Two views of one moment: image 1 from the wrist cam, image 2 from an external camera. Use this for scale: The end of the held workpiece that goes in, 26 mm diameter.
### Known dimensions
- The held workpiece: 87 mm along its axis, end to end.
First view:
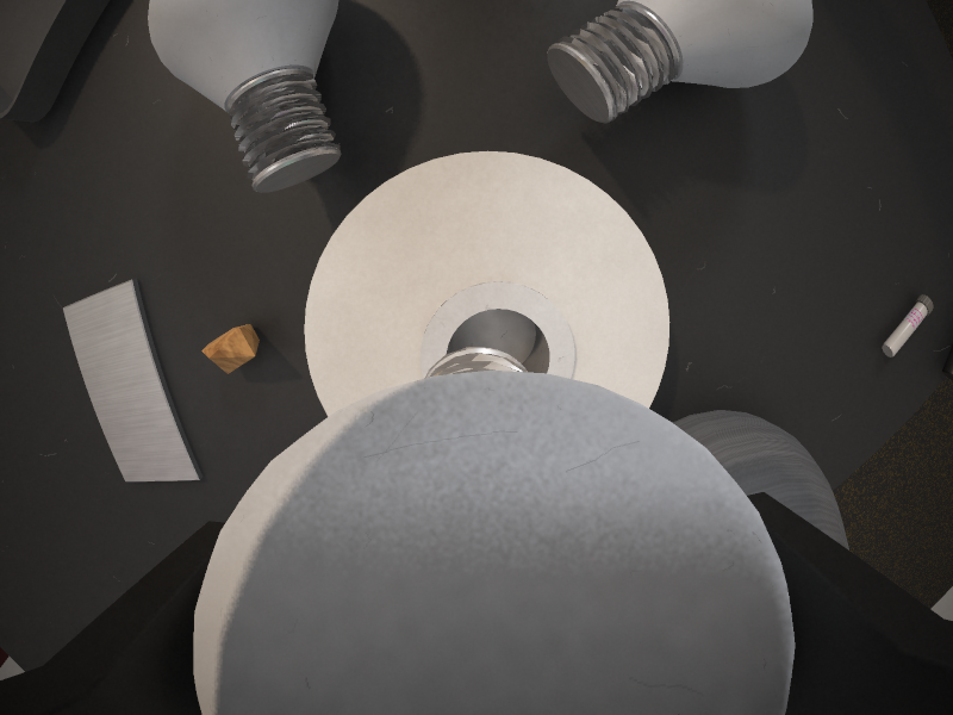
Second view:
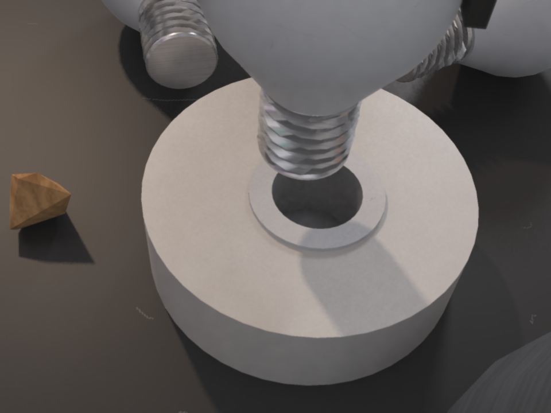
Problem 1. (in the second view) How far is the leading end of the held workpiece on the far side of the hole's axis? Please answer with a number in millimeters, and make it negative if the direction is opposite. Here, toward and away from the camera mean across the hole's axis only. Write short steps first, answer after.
The second view: leading end at (304, 145), hole at (317, 191)
The first view: leading end at (478, 401), hole at (498, 360)
Let g be the gap along the axis, d the offset away from the second view's camera, and s the offset to the right in the second view
s ≈ -5.5 mm
In the second view it looks 12.0 mm out along the axis: 0.63 g + 0.78 d + 0.02 s = 12.0
In the first view it looks 7.9 mm out along the axis: 0.32 g - 0.93 d + 0.17 s = 7.9
Solving: g = 21.7 mm, d = -2.0 mm
=> -2.0
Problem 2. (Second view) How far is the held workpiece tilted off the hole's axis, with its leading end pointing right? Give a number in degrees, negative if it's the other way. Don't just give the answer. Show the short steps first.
Leading end at (304, 145)
30 mm back along its center line: (315, 63)
If it were straight, that would be at (314, 60)
The difference has a component of 1.4 px right
At about 4.2 px/mm, that's 1.4 / 4.2 = 0.3 mm
Its back end leans asin(0.3 / 30) = 1° that way, so its leading end points left
=> -1
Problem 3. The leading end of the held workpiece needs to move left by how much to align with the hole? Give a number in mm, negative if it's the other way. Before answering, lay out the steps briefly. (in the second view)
Leading end at (304, 145), hole at (317, 191)
Gap along the axis ≈ 21.7 mm
Pushed straight in, it lands at (298, 194)
Its miss has a component of 18.7 px left
Scale that way ≈ 3.39 px/mm
Offset = 18.7 / 3.39 = 5.5 mm
=> -5.5
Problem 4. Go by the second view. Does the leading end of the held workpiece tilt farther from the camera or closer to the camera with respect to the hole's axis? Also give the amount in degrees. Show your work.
Leading end at (304, 145)
30 mm back along its center line: (315, 63)
If it were straight, that would be at (314, 60)
The difference has a component of 2.9 px closer to the camera
At about 2.81 px/mm, that's 2.9 / 2.81 = 1.0 mm
Its back end leans asin(1.0 / 30) = 2° that way, so its leading end points farther from the camera
=> farther, 2°
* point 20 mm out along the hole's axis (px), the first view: (503, 388)
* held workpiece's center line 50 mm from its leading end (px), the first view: (489, 584)
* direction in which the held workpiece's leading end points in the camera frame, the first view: [-0.02, -0.34, 0.94]
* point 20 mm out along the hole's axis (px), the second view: (324, 146)
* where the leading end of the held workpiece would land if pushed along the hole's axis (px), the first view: (477, 368)
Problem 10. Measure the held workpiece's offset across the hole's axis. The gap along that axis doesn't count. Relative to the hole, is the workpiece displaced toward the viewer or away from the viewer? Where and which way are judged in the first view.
Away from the viewer
